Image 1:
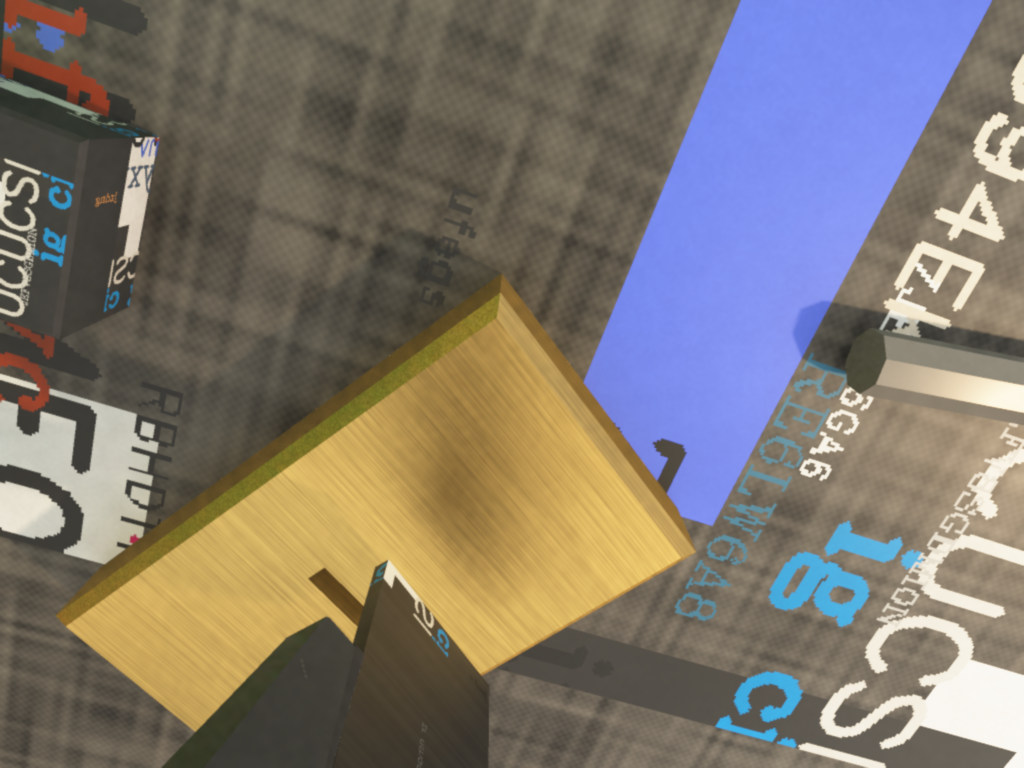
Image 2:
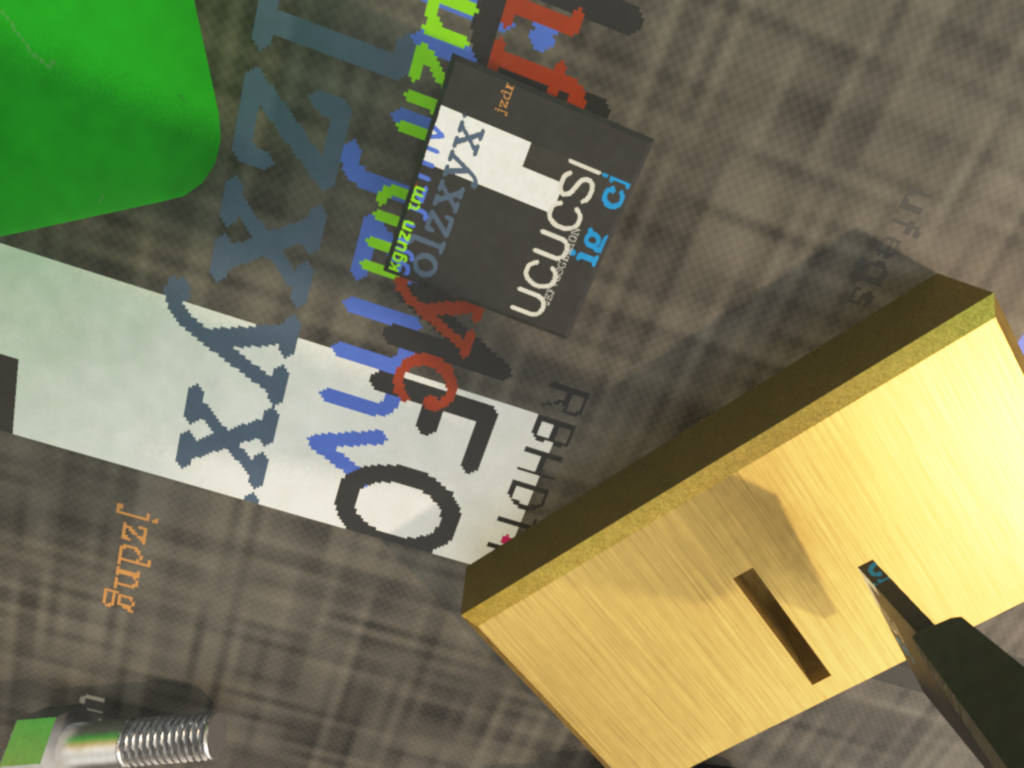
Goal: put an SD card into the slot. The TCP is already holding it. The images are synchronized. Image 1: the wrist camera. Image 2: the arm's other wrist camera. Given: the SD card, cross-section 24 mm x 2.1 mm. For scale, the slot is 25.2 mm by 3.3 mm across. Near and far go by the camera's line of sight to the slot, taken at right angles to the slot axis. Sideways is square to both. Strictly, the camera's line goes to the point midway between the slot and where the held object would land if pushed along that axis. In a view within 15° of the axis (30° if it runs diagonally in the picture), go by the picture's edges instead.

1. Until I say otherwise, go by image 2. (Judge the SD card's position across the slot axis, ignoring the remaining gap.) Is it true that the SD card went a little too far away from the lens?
No
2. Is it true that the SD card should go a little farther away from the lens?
Yes
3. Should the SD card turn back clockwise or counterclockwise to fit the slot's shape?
counterclockwise
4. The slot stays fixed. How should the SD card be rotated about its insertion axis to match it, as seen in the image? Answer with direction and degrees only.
counterclockwise 5 degrees
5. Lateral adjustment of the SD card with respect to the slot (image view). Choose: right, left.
Left
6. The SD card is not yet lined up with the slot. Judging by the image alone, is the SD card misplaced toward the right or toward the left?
Toward the right
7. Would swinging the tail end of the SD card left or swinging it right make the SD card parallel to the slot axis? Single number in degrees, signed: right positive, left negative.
-3
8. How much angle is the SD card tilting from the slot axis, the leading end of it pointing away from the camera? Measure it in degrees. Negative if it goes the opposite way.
1
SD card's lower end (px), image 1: (434, 627)
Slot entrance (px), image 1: (373, 628)
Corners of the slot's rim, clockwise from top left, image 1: (307, 578), (324, 567), (434, 675), (417, 685)
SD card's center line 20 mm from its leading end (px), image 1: (418, 753)
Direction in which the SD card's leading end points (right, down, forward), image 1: [-0.03, -0.32, 0.95]
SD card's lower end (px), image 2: (898, 627)
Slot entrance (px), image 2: (783, 628)
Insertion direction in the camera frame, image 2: [0.00, -0.36, 0.93]
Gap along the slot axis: 9 mm
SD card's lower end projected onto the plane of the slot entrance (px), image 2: (864, 583)
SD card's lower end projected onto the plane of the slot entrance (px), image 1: (441, 583)
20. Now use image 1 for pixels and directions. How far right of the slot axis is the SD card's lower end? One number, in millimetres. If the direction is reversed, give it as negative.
8
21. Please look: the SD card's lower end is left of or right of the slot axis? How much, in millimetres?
Right, 8 mm
